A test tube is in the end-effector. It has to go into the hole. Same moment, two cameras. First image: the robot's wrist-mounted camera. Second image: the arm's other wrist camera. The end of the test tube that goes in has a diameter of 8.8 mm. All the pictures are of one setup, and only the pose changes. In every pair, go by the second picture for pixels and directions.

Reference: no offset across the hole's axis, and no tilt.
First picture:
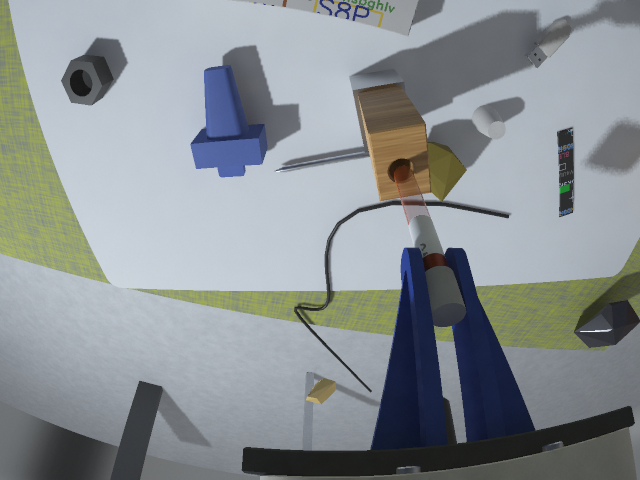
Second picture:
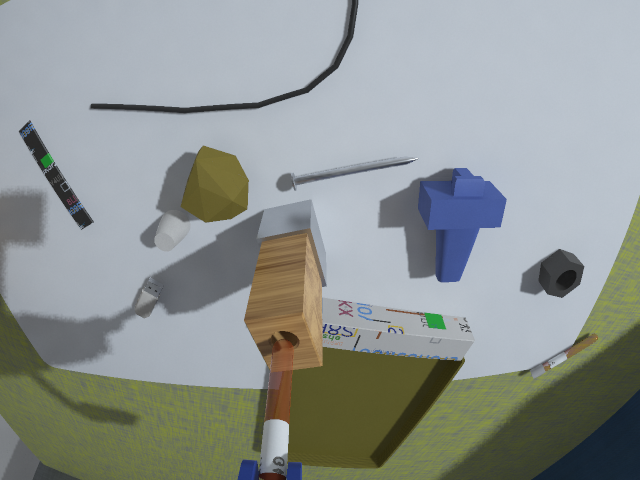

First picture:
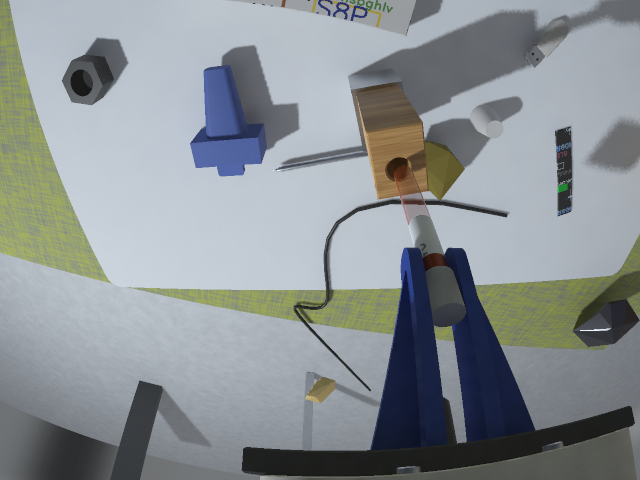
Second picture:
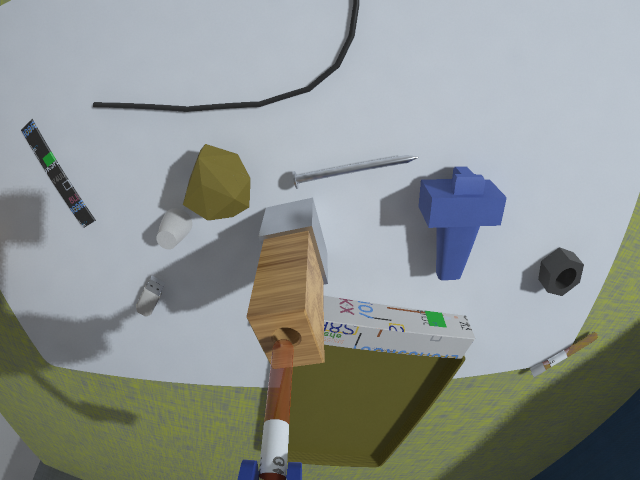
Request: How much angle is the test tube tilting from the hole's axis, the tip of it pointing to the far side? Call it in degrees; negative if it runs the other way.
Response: 0

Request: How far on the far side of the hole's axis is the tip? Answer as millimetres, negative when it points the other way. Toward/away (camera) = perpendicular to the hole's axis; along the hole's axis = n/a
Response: +0.4

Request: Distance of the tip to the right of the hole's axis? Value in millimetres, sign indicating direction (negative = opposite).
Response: -0.8

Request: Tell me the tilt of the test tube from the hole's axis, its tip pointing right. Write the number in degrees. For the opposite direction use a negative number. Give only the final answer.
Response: 0

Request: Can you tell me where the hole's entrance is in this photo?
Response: (286, 338)

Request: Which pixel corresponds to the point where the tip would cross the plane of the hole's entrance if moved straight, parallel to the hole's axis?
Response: (284, 338)

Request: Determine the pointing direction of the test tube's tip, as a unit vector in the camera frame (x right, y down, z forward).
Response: [0.00, -0.54, 0.84]
